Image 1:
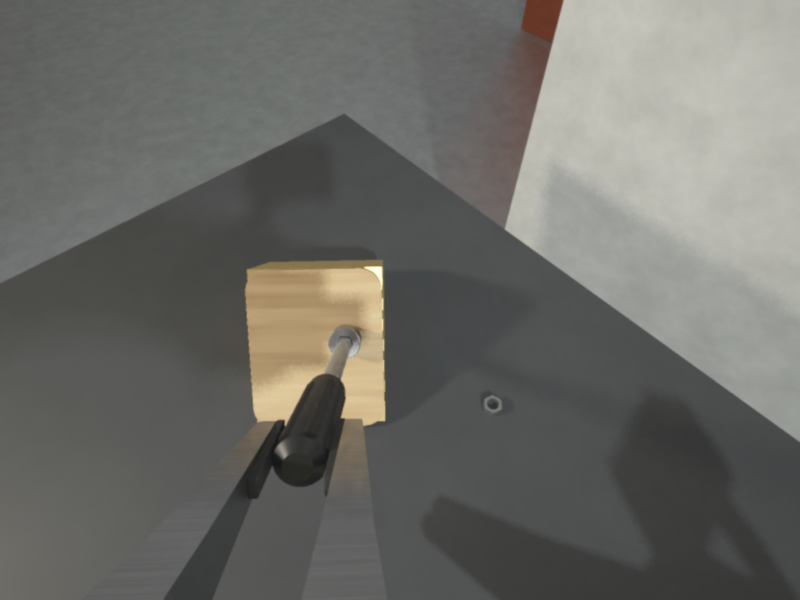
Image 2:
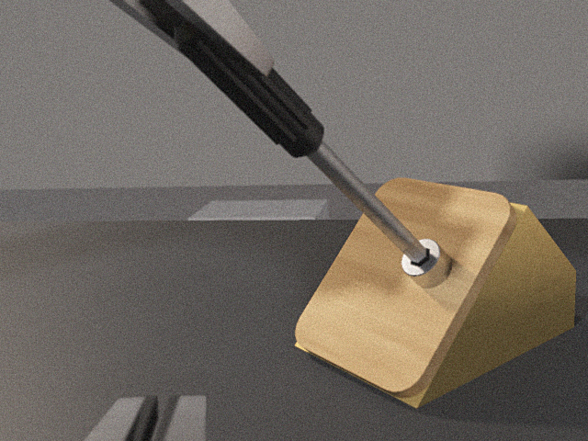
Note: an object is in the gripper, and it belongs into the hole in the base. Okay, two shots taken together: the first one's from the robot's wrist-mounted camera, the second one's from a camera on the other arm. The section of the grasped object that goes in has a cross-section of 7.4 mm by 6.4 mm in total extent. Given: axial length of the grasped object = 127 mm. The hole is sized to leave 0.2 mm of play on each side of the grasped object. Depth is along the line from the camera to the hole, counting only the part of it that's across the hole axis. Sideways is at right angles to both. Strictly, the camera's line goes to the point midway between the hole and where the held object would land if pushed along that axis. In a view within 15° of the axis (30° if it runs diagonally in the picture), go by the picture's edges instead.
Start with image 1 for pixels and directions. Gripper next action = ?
It's lined up and straight, so guide it straight in.
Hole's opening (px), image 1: (344, 343)
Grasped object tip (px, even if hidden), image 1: (344, 344)
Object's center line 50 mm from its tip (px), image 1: (333, 374)
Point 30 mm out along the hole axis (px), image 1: (338, 360)
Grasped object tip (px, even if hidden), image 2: (418, 255)
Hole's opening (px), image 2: (420, 256)
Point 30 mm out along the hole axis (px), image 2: (377, 213)
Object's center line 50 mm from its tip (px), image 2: (344, 178)
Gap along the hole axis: 1 mm
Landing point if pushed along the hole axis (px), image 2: (420, 256)
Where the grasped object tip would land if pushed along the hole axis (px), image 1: (344, 343)
